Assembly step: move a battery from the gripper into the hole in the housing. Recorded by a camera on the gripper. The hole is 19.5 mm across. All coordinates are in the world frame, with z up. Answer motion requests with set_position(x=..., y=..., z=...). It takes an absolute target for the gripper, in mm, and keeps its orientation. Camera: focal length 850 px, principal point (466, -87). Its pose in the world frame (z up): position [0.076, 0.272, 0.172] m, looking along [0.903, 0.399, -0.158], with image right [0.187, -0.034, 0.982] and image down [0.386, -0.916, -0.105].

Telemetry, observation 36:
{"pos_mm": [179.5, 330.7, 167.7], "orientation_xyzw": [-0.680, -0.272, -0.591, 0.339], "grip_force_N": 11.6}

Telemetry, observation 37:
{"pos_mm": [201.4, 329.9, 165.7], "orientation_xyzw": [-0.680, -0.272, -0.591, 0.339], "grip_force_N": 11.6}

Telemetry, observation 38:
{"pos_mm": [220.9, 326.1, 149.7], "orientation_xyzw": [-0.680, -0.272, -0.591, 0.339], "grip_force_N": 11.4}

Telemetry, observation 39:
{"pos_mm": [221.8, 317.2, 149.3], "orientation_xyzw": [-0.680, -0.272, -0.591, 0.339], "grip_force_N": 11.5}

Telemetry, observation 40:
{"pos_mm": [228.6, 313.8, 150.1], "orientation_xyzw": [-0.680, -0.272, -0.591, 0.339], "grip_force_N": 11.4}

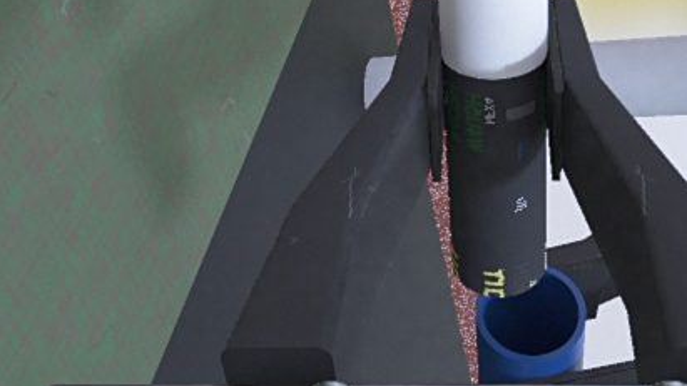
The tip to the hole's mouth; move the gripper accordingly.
set_position(x=240.7, y=304.8, z=154.2)
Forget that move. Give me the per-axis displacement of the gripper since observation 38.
[7.7, -12.3, 0.4]
